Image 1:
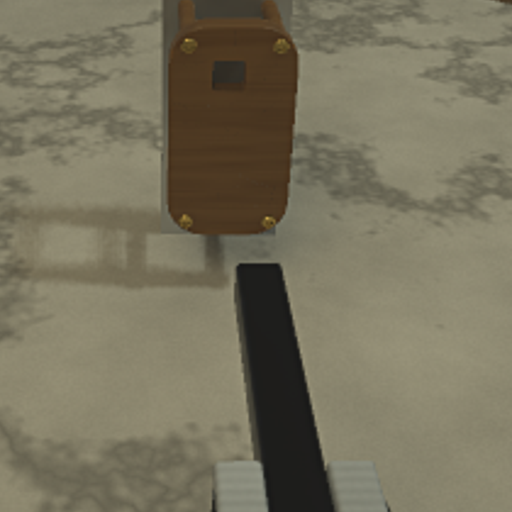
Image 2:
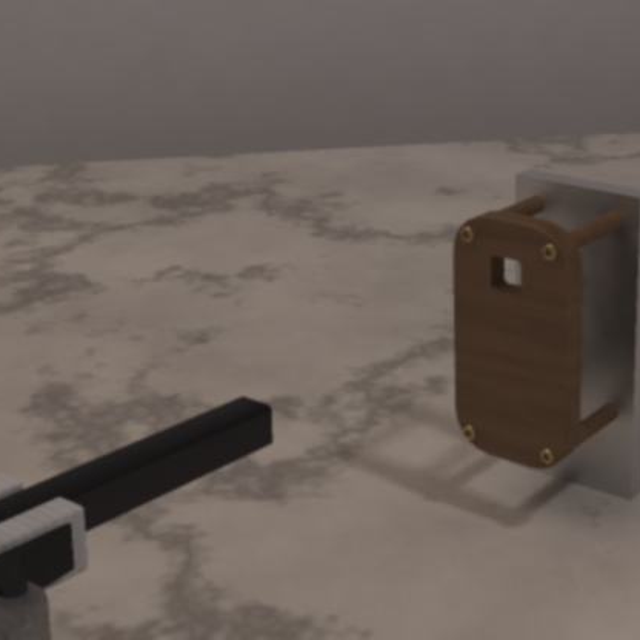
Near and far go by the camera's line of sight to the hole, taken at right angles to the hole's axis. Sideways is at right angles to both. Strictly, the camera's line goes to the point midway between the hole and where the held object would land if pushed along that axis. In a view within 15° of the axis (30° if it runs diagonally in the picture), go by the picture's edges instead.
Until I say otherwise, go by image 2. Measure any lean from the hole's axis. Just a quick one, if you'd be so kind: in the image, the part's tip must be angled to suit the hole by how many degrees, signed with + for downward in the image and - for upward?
-2°

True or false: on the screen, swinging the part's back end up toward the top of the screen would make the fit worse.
True

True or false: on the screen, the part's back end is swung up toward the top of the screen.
True

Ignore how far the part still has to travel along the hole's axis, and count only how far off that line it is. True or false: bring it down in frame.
False

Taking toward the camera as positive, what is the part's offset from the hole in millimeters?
-2.8 mm

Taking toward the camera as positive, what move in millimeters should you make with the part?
2.8 mm

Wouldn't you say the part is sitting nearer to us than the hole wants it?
No
